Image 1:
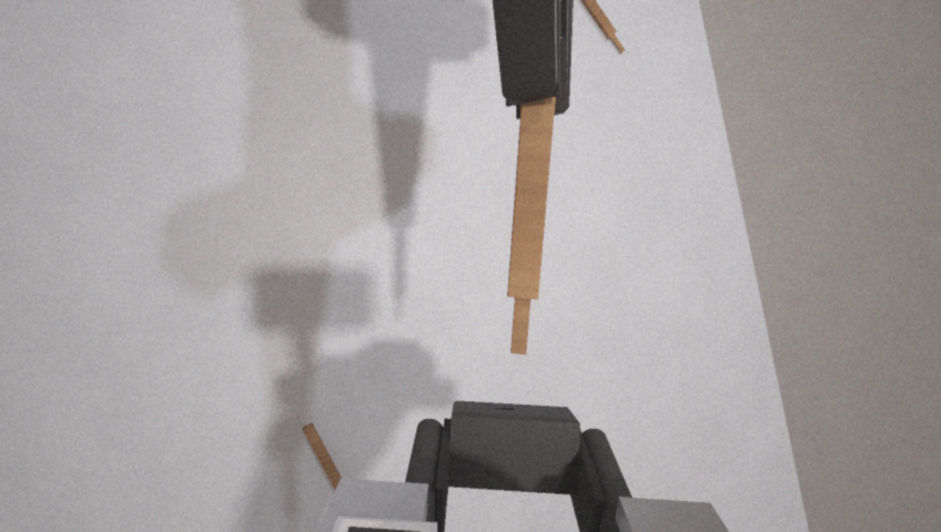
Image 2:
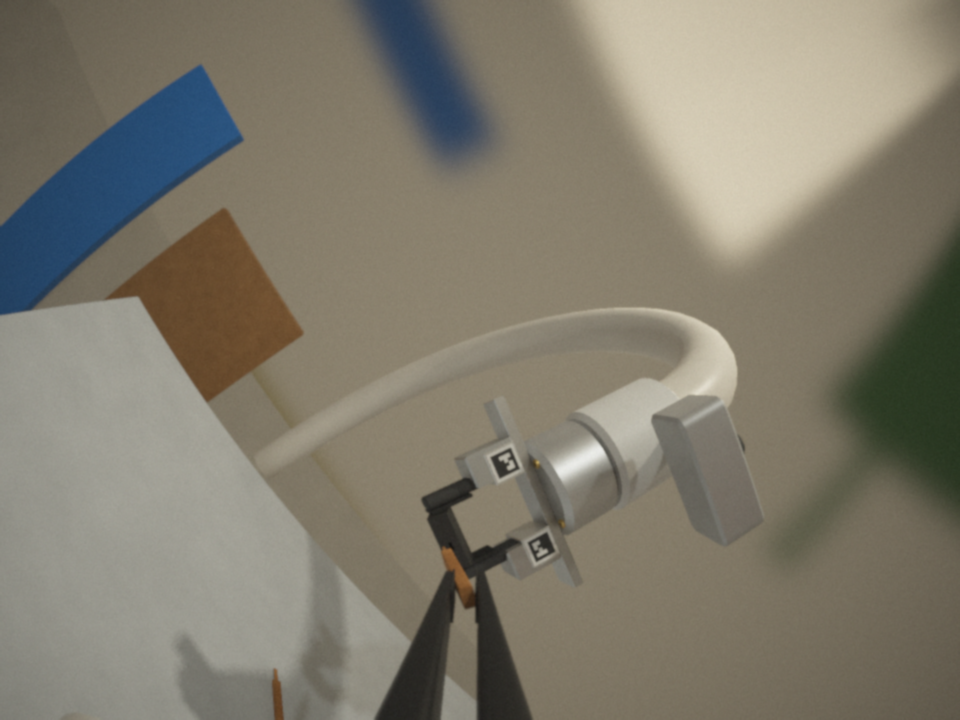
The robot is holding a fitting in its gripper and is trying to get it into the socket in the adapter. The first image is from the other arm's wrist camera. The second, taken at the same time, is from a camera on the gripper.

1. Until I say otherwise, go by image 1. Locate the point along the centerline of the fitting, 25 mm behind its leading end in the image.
[526, 253]
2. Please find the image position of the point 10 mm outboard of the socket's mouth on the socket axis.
[506, 367]
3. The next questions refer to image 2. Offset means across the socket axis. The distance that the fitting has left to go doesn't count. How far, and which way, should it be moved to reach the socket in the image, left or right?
3 mm right
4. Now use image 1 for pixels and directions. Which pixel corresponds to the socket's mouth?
[504, 408]
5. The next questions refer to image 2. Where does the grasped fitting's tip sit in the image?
[444, 550]
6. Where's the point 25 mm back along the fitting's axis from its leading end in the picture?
[450, 563]
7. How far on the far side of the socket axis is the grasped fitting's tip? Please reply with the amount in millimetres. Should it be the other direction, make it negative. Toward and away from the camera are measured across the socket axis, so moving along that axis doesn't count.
-2
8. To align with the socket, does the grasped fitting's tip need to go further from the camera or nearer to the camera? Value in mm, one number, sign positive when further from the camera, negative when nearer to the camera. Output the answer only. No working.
2
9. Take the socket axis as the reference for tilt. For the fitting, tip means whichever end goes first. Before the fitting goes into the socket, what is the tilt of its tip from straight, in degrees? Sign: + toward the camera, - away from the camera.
-7°
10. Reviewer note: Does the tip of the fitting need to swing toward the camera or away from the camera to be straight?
The tip needs to swing 7° toward the camera.
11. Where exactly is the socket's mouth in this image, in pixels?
[451, 546]
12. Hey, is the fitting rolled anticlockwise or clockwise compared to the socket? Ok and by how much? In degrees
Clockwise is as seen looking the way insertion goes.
Can't tell exactly from this view: probably between 16° clockwise and 13° anticlockwise. I'd look again from closer, or from another side.
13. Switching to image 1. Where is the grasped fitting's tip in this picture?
[518, 353]
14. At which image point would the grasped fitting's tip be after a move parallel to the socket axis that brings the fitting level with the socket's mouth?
[515, 407]
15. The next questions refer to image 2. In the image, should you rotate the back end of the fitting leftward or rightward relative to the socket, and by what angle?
Leftward, 9°
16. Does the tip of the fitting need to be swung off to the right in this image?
Yes.
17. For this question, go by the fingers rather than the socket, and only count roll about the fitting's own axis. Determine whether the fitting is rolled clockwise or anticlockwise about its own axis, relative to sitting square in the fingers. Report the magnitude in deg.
Hard to tell from this view: somewhere between 4° anticlockwise and 33° anticlockwise. A closer look or another angle would help.
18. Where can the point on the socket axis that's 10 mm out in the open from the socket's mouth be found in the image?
[450, 552]
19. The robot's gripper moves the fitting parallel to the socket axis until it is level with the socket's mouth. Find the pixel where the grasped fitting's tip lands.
[446, 542]
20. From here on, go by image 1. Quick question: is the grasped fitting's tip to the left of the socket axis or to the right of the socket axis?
right
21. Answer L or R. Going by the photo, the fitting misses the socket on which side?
R
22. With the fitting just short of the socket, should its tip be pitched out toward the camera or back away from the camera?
Out toward the camera
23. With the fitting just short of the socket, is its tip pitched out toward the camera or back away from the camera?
Back away from the camera
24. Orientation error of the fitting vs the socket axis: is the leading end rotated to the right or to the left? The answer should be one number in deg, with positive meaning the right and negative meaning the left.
-2
